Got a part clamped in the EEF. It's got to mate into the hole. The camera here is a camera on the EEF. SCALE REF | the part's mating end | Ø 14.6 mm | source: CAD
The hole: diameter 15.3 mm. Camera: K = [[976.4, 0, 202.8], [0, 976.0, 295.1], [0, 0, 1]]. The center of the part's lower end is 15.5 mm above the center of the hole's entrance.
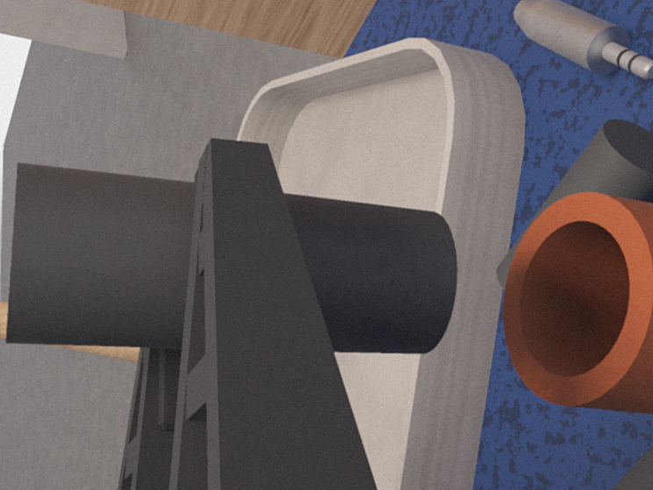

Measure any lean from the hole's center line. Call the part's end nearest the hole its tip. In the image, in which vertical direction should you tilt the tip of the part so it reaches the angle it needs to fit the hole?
Down
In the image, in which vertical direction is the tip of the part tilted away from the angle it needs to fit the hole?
Up
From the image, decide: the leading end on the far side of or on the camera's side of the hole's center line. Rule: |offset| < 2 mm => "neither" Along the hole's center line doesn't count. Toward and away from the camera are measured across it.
neither
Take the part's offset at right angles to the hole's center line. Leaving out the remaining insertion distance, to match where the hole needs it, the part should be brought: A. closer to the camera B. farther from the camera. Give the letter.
A
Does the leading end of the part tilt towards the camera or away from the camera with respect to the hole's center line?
towards
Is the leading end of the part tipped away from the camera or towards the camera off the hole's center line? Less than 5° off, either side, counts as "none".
towards
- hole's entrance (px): (570, 298)
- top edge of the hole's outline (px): (583, 220)
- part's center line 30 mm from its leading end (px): (103, 259)
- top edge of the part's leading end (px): (431, 211)
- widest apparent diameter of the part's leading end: 143 px
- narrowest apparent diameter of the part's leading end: 60 px
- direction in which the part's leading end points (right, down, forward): [0.98, 0.06, 0.20]
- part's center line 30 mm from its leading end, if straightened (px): (114, 239)
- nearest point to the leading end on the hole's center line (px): (434, 279)
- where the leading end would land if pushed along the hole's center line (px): (559, 301)
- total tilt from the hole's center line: 8.7°
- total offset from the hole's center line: 1.6 mm
